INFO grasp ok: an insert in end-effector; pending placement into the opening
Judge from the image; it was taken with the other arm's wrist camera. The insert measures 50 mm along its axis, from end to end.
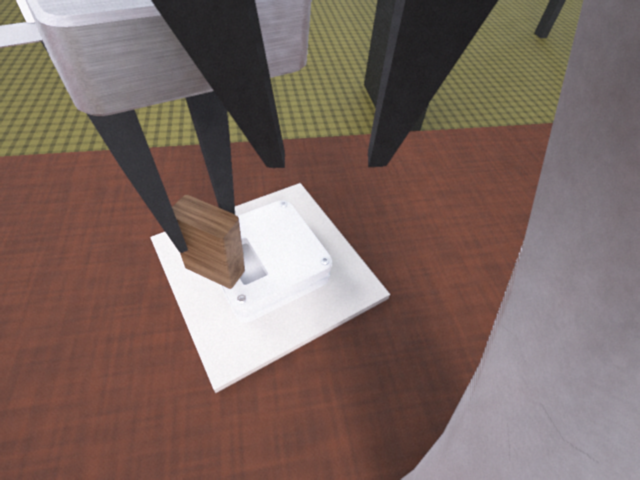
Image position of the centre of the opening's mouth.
(245, 260)
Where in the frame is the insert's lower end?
(215, 268)
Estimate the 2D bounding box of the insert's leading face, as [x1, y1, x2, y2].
[183, 248, 246, 290]
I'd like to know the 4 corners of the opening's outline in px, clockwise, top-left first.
(222, 246), (246, 236), (269, 274), (243, 286)
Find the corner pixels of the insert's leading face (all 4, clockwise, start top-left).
(199, 248), (246, 269), (231, 290), (183, 267)
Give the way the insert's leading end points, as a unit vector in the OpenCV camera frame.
[-0.09, 0.63, 0.77]
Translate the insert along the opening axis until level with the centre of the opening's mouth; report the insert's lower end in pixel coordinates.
(215, 269)
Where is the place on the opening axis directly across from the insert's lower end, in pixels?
(245, 259)
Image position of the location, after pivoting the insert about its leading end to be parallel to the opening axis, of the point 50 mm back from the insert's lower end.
(200, 215)
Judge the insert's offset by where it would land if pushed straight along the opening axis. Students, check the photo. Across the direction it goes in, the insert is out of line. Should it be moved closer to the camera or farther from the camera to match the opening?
Farther
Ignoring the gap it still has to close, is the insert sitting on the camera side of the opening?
Yes
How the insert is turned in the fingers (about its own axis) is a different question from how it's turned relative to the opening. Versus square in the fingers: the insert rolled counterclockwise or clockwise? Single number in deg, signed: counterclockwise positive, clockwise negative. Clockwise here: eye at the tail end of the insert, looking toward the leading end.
30.3
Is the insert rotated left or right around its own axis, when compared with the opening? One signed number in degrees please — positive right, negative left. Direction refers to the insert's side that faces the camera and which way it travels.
34.2
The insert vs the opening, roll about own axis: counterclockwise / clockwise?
Counterclockwise
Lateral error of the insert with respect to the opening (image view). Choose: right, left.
Left
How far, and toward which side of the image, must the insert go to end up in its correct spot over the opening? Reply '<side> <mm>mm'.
right 19mm
